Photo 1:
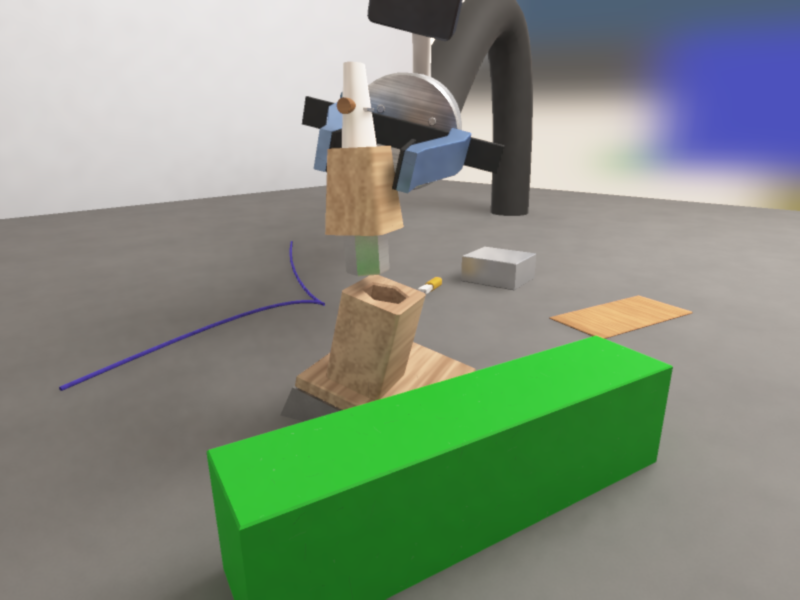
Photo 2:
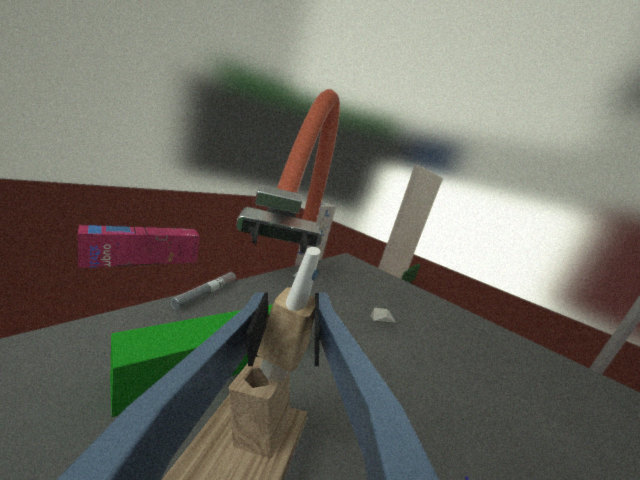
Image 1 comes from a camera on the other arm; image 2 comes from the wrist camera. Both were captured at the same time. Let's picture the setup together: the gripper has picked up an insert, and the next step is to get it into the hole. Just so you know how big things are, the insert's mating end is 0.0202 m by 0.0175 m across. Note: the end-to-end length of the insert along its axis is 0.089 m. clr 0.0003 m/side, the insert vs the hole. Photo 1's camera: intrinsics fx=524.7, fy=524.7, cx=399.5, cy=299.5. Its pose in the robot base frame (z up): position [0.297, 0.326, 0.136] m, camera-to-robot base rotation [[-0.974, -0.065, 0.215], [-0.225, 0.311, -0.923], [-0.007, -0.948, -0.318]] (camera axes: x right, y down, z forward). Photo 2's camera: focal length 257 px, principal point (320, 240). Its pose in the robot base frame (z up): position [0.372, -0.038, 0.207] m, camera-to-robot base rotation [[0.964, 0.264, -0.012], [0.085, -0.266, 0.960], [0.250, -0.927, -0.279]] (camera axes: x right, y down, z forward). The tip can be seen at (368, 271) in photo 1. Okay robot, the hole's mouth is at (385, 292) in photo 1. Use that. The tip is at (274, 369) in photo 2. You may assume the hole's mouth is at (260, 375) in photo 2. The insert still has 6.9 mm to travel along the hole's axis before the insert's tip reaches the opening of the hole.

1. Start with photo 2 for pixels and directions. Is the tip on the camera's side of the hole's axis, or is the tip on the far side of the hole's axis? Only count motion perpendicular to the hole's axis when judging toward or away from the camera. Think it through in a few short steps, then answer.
Photo 2: tip at (274, 369), hole at (260, 375)
Photo 1: tip at (368, 271), hole at (385, 292)
Let g be the gap along the axis, d the offset away from photo 2's camera, and s the offset to the right in photo 2
s ≈ 9.5 mm
In photo 2 it looks 2.1 mm out along the axis: 0.77 g + 0.64 d - 0.02 s = 2.1
In photo 1 it looks 7.7 mm out along the axis: 0.92 g - 0.4 d - 0.05 s = 7.7
Solving: g = 6.9 mm, d = -4.7 mm
So: camera's side
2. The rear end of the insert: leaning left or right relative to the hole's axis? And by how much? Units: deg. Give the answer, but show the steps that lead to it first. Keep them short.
Tip at (274, 369)
50 mm back along its center line: (295, 308)
If it were straight, that would be at (272, 300)
The difference has a component of 20.9 px right
At about 1.65 px/mm, that's 20.9 / 1.65 = 12.7 mm
Its rear end leans asin(12.7 / 50) = 15° that way, so its tip points left
So: 15° right
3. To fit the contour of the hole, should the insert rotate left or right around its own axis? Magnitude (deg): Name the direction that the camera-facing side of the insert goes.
0°
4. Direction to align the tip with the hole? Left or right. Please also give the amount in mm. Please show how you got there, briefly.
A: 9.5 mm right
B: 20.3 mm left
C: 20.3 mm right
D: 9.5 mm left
Tip at (274, 369), hole at (260, 375)
Gap along the axis ≈ 6.9 mm
Pushed straight in, it lands at (275, 378)
Its miss has a component of 14.5 px right
Scale that way ≈ 1.53 px/mm
Offset = 14.5 / 1.53 = 9.5 mm
So: D
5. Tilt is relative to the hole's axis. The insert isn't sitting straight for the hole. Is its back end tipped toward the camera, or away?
Toward
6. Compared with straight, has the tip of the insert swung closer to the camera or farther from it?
farther
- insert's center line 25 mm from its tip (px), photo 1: (364, 217)
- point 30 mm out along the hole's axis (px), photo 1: (399, 231)
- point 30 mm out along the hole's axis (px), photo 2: (258, 336)
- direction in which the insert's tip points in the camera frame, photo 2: [-0.30, 0.90, 0.32]
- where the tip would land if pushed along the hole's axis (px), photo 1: (365, 285)
